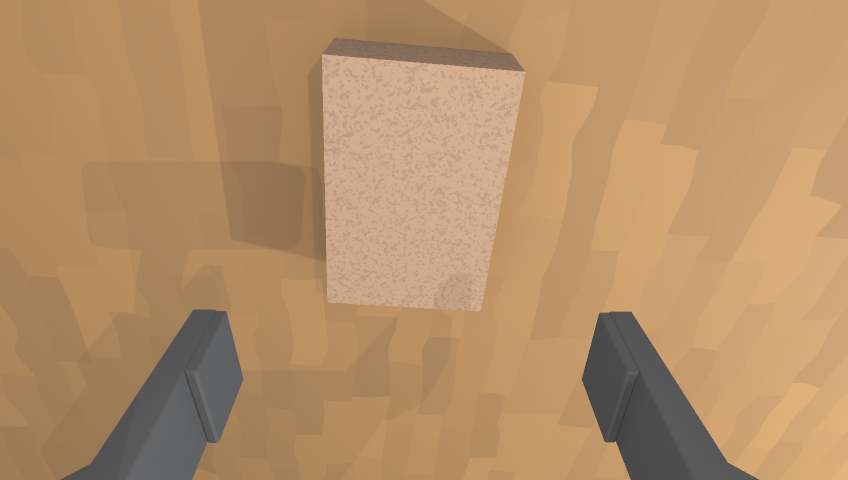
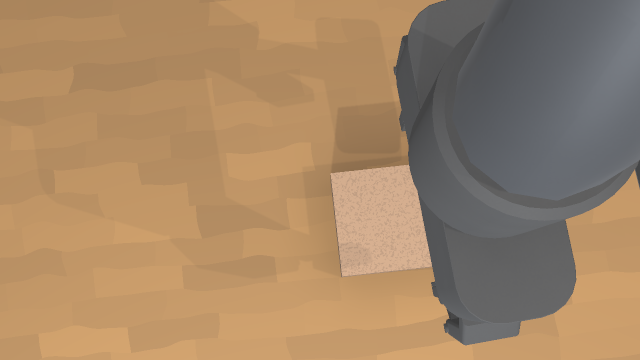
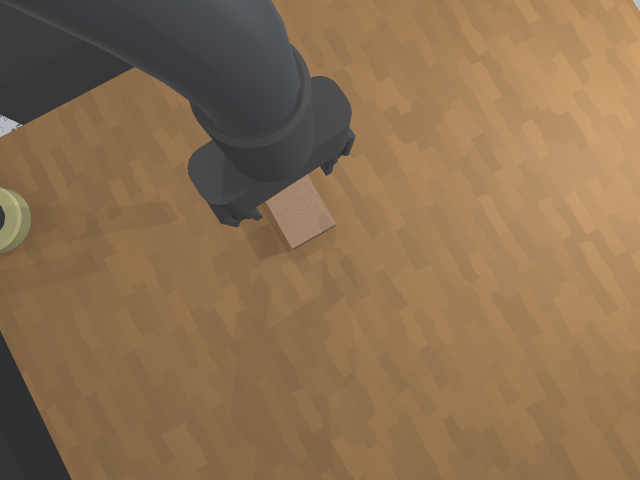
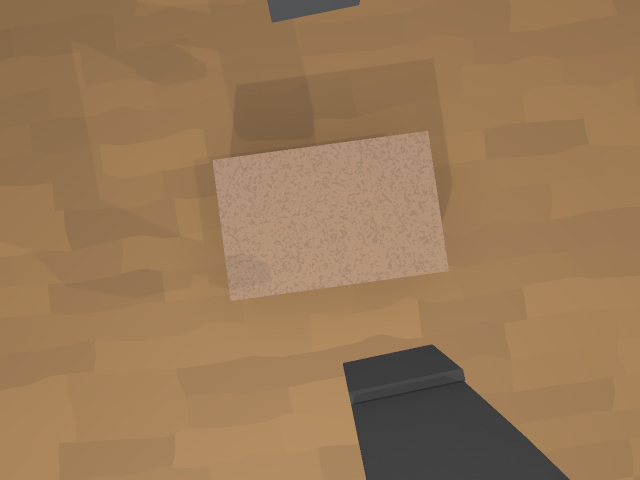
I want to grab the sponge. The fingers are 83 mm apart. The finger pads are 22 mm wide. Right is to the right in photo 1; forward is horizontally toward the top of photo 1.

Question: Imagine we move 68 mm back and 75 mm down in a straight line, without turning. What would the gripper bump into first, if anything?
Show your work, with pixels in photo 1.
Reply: Path of the gripper's tip: (413, 346) to (417, 337)
Height above the table: 106 mm to 31 mm
Nothing is in the way.
Answer: Nothing
